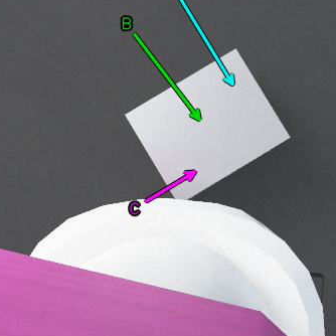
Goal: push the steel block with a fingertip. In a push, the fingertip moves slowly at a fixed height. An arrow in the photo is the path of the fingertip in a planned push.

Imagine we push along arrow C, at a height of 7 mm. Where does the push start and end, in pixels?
From [146, 201] to [194, 172]

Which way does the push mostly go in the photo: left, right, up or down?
right

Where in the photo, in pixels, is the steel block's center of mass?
[208, 131]

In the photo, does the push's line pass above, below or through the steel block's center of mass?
Below it

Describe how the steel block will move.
It slides, and turns counterclockwise by about 20° (seen from above).
